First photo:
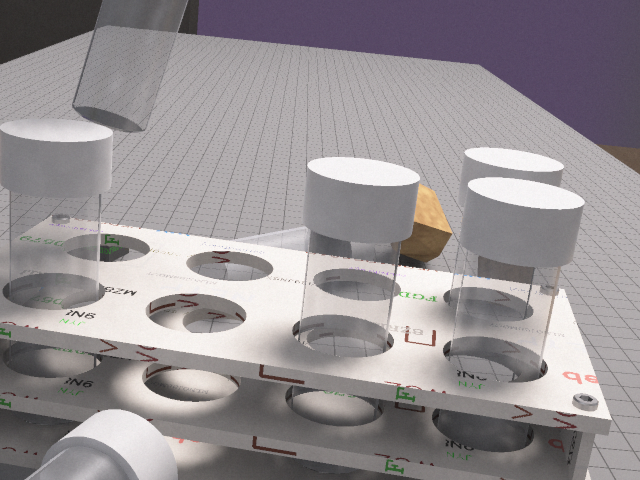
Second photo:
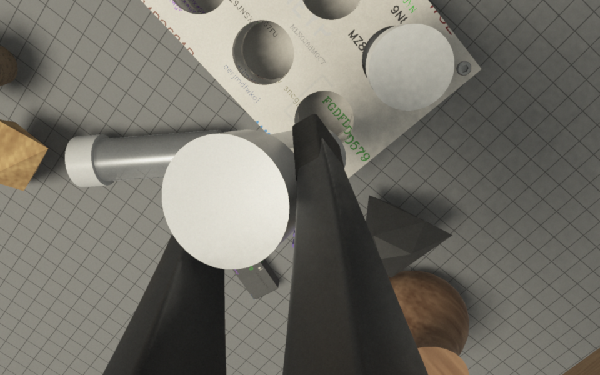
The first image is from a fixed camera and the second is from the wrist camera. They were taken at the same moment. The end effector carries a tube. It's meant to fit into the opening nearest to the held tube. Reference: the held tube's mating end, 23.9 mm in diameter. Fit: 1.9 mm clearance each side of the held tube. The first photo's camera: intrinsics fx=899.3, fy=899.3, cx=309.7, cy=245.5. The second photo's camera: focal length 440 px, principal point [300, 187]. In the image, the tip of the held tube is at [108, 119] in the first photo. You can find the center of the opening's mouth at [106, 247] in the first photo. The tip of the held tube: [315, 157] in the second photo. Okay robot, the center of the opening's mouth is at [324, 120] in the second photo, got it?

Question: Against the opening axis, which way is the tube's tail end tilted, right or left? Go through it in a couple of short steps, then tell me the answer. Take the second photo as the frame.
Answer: Tip at [315, 157]
50 mm back along its center line: [273, 178]
If it were straight, that would be at [309, 208]
The difference has a component of 36.5 px left
At about 3.62 px/mm, that's 36.5 / 3.62 = 10.1 mm
Its tail end leans asin(10.1 / 50) = 12° that way, so its tip points right
Answer: Left

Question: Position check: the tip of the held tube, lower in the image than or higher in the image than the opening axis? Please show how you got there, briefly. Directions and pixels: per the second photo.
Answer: Tip at [315, 157], opening at [324, 120]
Gap along the axis ≈ 40.1 mm
Pushed straight in, it lands at [318, 133]
Its miss has a component of 12.8 px down in the image
Scale that way ≈ 2.12 px/mm
Offset = 12.8 / 2.12 = 6.0 mm
Answer: Lower

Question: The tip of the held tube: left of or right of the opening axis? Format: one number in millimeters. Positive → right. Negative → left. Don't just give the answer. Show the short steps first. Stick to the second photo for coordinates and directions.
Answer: Tip at [315, 157], opening at [324, 120]
Gap along the axis ≈ 40.1 mm
Pushed straight in, it lands at [318, 133]
Its miss has a component of 5.1 px left
Scale that way ≈ 2.15 px/mm
Offset = 5.1 / 2.15 = 2.4 mm
Answer: -2.4

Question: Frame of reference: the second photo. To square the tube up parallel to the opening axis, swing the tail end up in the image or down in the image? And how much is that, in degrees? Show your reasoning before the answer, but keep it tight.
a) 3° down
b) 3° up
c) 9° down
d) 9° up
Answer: Tip at [315, 157]
50 mm back along its center line: [273, 178]
If it were straight, that would be at [309, 208]
The difference has a component of 26.5 px up in the image
At about 3.4 px/mm, that's 26.5 / 3.4 = 7.8 mm
Its tail end leans asin(7.8 / 50) = 9° that way, so its tip points down in the image
Answer: c

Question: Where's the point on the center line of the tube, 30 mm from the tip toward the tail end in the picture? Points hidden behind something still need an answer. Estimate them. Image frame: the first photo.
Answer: [137, 27]

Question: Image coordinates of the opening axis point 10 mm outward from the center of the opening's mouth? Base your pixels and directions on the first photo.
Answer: [107, 217]

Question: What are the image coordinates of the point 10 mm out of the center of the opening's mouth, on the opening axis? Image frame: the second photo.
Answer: [323, 125]

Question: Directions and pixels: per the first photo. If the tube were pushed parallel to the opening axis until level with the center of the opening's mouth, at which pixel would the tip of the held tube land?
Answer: [104, 240]

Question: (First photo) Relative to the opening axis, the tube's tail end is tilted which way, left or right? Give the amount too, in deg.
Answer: Right, 15°
